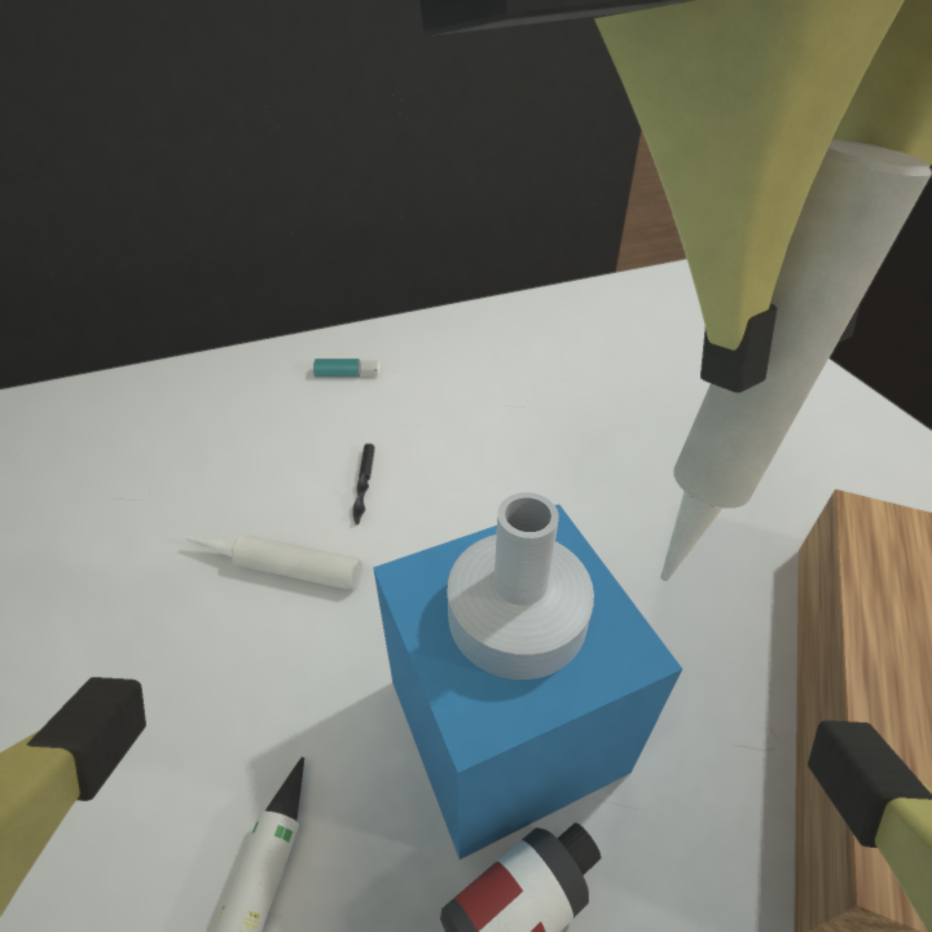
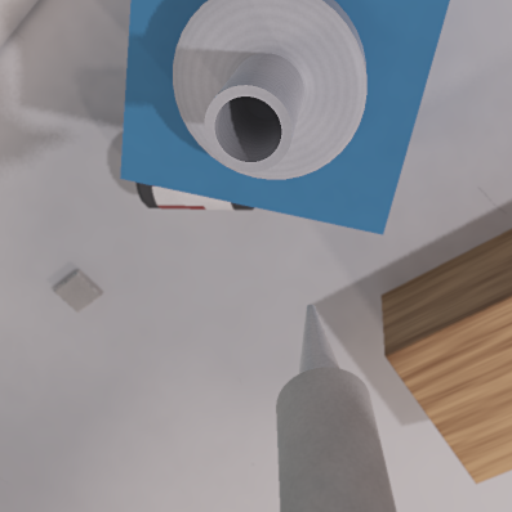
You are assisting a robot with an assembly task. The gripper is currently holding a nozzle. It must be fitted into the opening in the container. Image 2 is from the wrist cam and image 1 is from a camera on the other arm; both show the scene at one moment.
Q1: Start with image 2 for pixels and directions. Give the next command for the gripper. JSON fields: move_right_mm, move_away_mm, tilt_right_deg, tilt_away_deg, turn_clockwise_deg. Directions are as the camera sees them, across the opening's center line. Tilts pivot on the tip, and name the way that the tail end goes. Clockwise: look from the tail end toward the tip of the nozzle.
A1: {"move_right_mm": -22.6, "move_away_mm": -36.3, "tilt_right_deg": -8, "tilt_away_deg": 1, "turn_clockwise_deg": 0}

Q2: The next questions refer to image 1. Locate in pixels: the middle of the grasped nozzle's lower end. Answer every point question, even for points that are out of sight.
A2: (664, 577)

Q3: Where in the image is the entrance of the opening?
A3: (528, 514)

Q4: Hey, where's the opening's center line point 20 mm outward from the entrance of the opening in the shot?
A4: (533, 466)

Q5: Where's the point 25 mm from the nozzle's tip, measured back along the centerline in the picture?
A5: (697, 510)

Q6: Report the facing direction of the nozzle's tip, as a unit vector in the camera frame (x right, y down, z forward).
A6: [-0.12, 0.76, 0.63]

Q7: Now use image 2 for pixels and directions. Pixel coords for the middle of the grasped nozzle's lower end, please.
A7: (310, 308)

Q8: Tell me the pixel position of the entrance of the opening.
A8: (248, 130)

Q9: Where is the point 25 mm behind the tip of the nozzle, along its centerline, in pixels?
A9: (319, 374)

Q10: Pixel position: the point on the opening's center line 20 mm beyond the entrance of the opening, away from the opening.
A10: (231, 162)

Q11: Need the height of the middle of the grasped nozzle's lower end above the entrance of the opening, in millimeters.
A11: 3.5

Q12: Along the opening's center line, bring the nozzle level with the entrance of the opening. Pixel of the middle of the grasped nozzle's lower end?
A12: (311, 300)

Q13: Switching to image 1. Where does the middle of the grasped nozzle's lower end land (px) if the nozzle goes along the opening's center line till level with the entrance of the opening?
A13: (661, 585)

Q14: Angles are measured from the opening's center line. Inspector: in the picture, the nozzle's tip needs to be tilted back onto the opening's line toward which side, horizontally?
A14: Right

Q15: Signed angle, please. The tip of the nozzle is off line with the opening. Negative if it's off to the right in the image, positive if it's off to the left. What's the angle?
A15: 5°
